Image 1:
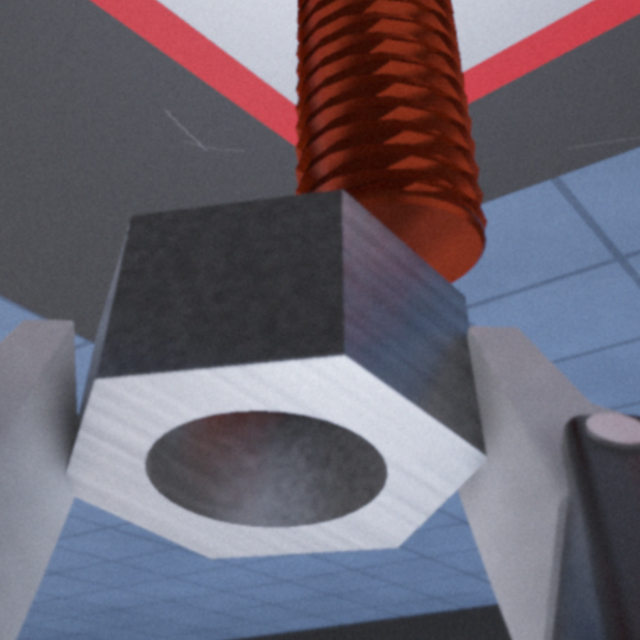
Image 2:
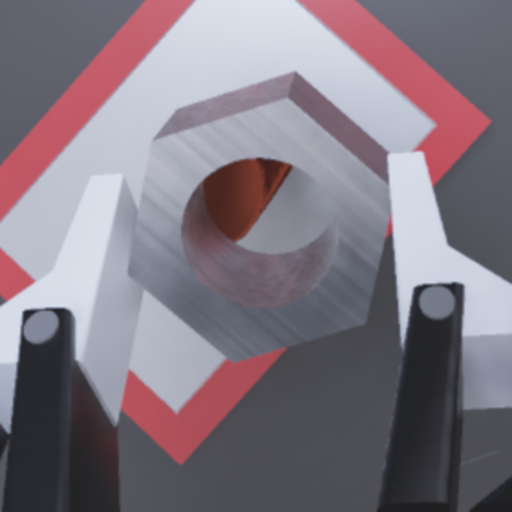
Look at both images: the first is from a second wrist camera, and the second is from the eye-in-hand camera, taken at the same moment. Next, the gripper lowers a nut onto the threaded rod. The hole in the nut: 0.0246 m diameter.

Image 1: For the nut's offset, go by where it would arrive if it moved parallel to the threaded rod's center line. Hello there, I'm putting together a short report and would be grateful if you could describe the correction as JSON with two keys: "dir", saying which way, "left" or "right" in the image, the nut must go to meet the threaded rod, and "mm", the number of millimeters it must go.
{"dir": "right", "mm": 14.3}

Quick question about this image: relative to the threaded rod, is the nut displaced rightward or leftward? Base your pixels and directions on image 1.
It's displaced leftward.

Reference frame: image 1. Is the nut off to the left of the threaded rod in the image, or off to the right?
It's off to the left.

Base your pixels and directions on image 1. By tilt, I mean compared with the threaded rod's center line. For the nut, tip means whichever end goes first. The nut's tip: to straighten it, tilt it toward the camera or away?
Toward, by 9.2°.

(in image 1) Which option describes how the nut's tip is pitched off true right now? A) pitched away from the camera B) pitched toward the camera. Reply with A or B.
A

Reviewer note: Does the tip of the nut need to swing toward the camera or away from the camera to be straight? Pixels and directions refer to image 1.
The tip needs to swing 9.2° toward the camera.
